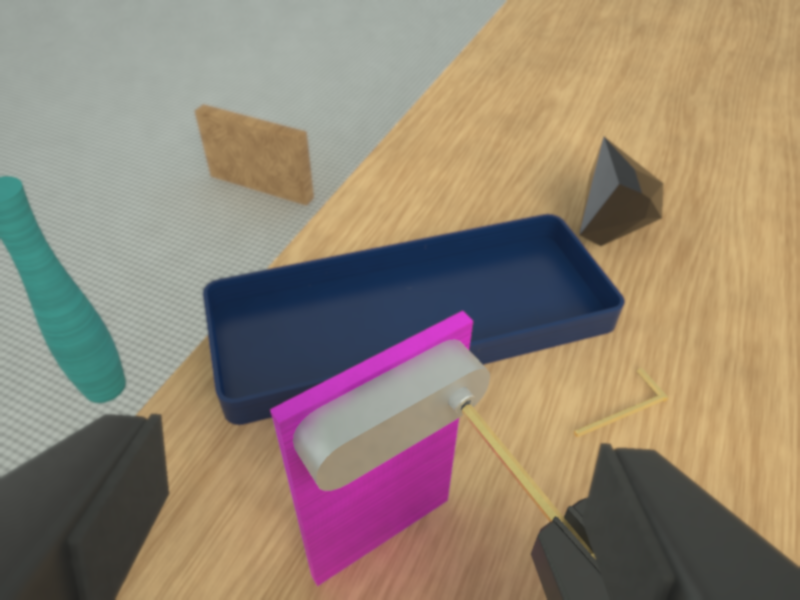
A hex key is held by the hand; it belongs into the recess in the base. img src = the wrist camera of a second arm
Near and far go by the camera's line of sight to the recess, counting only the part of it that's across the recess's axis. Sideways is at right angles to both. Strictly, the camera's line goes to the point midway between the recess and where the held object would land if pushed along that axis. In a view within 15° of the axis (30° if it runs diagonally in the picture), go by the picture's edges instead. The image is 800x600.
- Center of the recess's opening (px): [465, 405]
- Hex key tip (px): [466, 408]
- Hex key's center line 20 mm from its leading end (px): [505, 456]
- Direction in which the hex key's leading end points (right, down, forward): [-0.52, -0.62, 0.59]
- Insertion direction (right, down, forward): [-0.56, -0.60, 0.57]
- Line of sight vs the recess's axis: 66 degrees
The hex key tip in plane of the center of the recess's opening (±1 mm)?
Yes
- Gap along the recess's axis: 0.0002 m
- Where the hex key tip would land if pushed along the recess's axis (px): [465, 407]
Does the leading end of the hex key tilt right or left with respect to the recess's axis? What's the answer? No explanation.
Right
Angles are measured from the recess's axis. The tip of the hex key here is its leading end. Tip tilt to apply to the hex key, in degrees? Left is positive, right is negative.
+2°
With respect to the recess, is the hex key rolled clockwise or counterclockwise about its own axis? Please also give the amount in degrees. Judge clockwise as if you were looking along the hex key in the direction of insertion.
Can't tell exactly from this view: probably between 28 degrees clockwise and 10 degrees counterclockwise. A closer look or another angle would help.
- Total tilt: 3 degrees
